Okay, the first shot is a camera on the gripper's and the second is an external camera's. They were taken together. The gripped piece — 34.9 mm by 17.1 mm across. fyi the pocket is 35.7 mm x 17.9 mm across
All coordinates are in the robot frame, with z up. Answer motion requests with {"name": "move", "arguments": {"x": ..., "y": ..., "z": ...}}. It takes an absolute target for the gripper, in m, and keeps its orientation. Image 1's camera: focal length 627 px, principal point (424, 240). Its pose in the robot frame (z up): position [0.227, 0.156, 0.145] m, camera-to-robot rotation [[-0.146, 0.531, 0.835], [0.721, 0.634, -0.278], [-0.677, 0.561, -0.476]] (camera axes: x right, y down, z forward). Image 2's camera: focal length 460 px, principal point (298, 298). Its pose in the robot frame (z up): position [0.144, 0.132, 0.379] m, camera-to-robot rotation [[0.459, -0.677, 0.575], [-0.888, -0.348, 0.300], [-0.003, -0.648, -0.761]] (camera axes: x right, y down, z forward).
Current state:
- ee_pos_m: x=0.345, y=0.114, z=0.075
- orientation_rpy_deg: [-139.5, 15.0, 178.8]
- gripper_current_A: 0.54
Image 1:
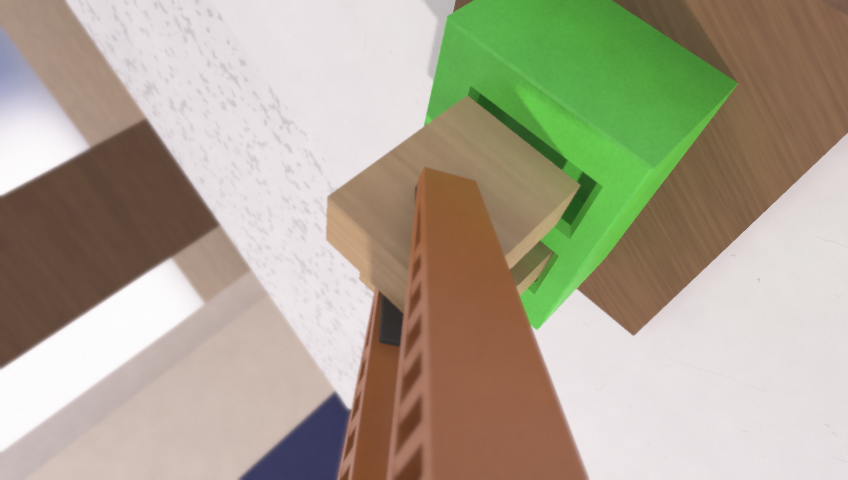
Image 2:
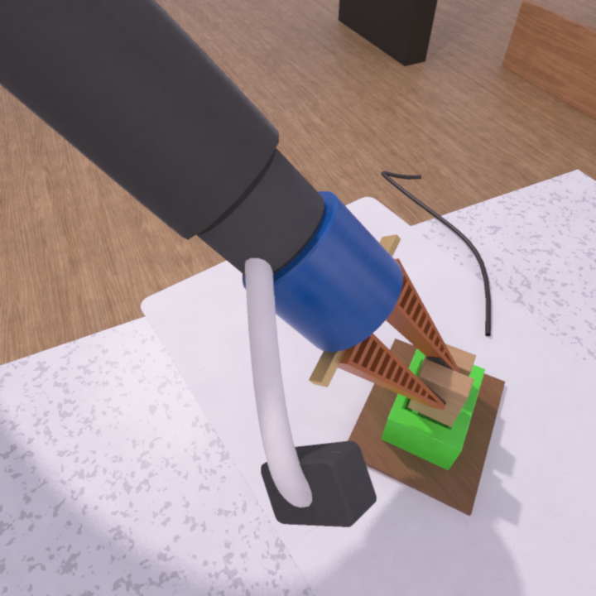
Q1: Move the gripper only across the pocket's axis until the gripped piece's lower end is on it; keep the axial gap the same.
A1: {"name": "move", "arguments": {"x": 0.345, "y": 0.116, "z": 0.075}}
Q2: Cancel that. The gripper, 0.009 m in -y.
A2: {"name": "move", "arguments": {"x": 0.345, "y": 0.105, "z": 0.075}}
